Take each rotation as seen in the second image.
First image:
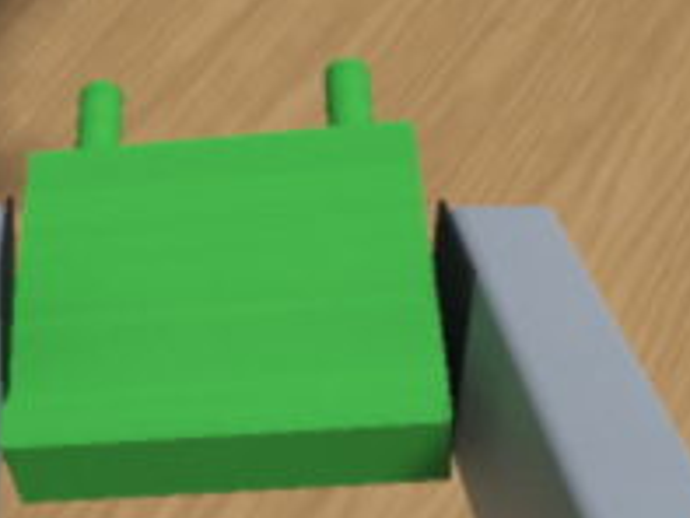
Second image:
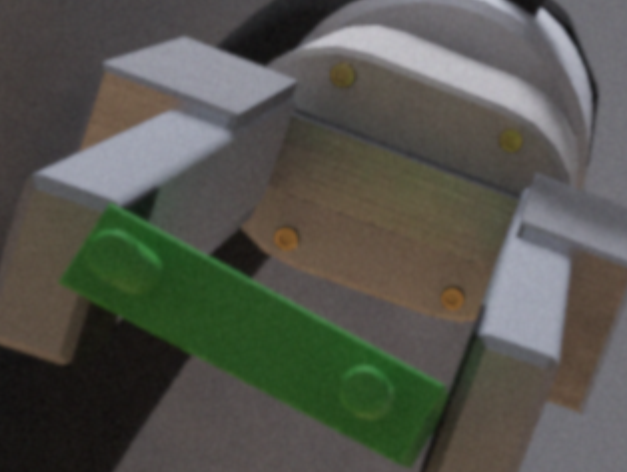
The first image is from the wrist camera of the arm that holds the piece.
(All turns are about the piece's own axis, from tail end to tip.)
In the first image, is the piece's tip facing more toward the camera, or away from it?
away
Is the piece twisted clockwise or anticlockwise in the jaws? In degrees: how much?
clockwise, 10 degrees
